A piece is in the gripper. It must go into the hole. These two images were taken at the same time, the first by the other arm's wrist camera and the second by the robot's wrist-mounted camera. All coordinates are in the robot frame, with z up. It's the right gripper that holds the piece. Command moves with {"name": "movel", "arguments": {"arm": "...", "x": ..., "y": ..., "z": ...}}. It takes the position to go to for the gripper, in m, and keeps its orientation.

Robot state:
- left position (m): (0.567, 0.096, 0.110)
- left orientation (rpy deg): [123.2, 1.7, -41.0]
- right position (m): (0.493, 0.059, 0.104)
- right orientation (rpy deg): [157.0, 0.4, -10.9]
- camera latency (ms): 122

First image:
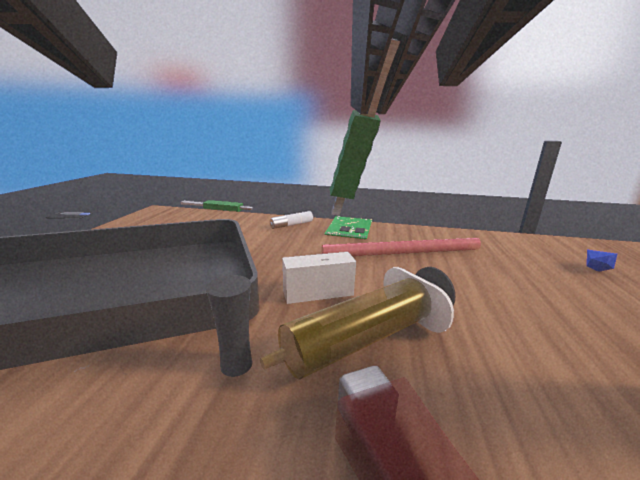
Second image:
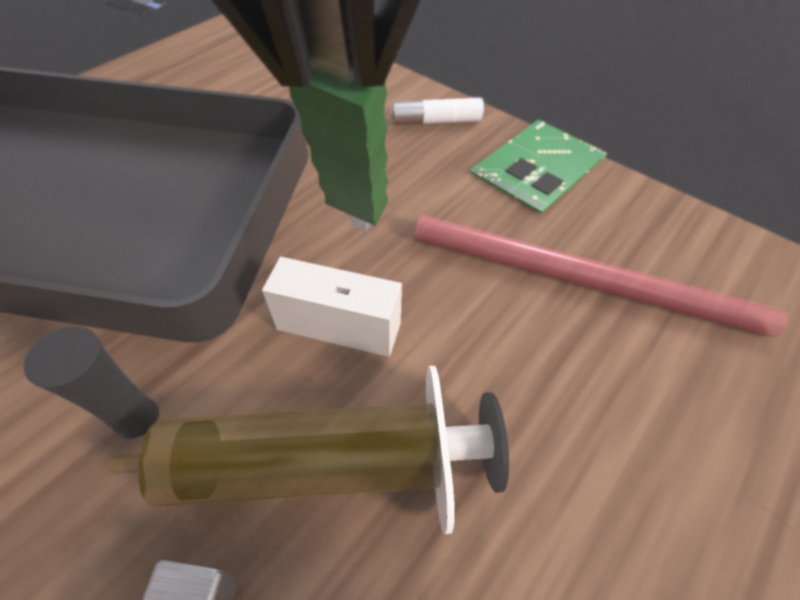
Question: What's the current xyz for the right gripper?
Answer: (0.493, 0.059, 0.104)
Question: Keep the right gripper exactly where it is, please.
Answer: {"name": "movel", "arguments": {"arm": "right", "x": 0.493, "y": 0.059, "z": 0.104}}
